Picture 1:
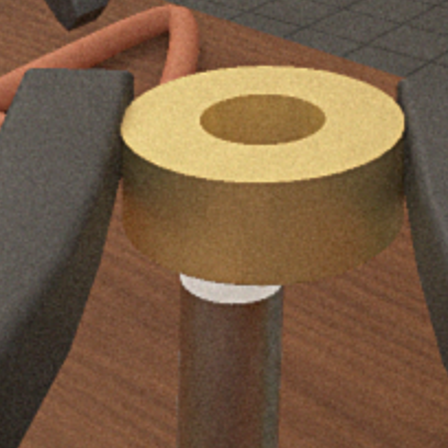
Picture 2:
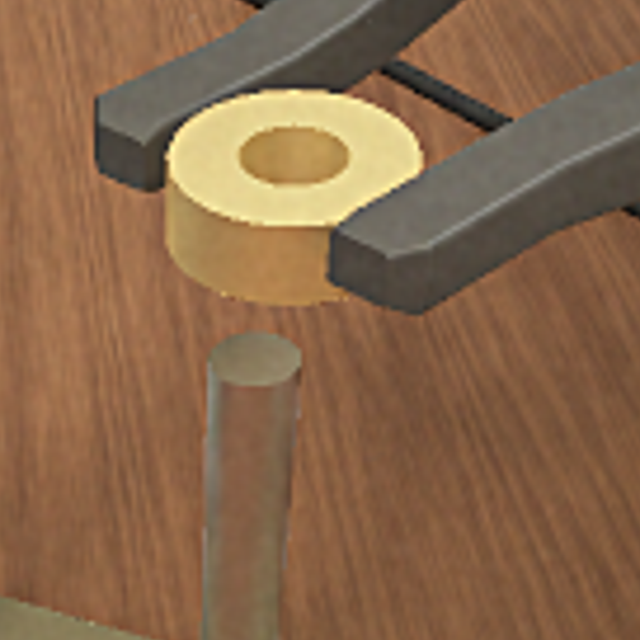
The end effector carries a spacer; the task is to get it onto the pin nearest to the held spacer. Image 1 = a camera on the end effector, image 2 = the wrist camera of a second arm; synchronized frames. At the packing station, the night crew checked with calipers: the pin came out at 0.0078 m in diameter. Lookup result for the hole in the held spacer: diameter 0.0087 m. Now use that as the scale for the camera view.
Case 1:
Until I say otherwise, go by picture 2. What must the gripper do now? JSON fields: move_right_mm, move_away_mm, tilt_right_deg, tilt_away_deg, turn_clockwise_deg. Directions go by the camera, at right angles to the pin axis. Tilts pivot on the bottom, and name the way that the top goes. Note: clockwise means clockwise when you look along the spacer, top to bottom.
{"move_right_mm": -2.0, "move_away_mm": -5.6, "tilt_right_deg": -1, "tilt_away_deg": 2, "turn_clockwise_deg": 0}
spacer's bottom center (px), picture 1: [263, 214]
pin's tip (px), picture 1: [232, 274]
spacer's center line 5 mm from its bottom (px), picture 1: [262, 146]
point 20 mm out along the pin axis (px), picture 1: [240, 16]
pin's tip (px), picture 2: [254, 358]
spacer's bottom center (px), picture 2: [286, 236]
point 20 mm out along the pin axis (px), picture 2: [266, 124]
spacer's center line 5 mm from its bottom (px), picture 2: [291, 179]
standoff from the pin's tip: 8 mm
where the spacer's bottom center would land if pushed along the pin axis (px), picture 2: [281, 320]
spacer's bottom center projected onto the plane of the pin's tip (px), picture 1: [259, 317]
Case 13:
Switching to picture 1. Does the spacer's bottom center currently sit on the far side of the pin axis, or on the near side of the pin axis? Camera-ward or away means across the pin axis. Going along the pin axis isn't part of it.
near side
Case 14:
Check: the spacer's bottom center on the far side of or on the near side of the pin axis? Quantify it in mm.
near side, 6 mm
